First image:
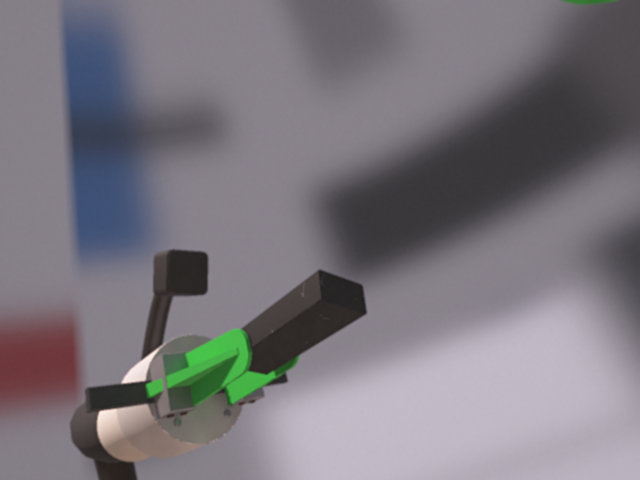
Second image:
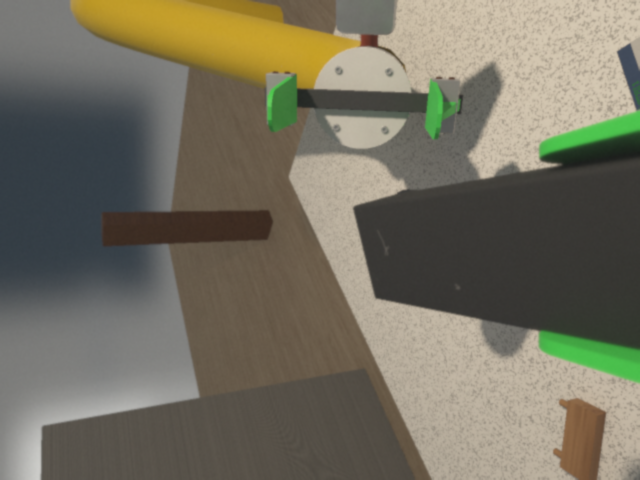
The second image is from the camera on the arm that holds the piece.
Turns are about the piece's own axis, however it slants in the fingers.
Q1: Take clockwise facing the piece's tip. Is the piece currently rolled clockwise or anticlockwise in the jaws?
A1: clockwise
